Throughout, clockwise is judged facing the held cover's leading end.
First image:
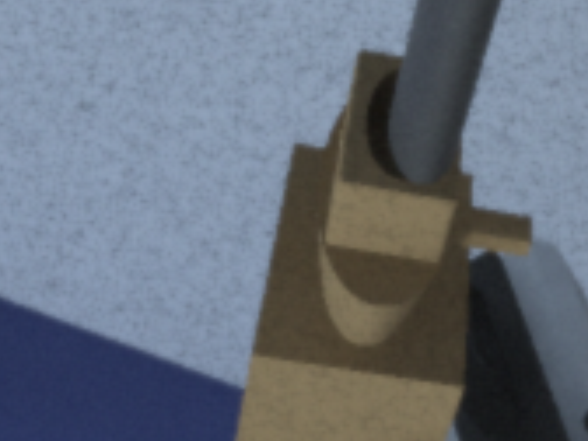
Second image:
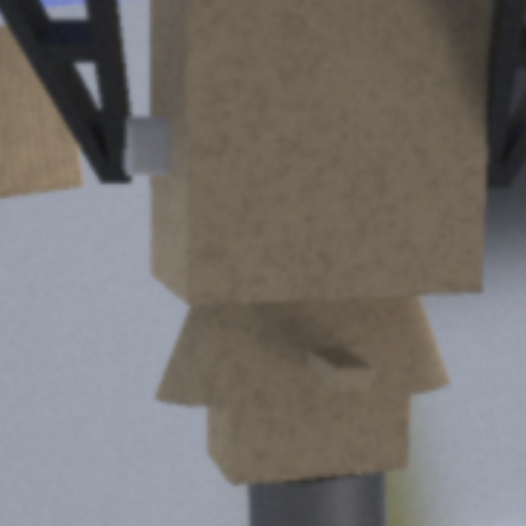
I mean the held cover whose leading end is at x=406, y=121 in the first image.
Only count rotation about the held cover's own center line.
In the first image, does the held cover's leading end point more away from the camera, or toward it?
Toward

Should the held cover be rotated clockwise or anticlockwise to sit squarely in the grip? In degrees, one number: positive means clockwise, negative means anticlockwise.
-17.7
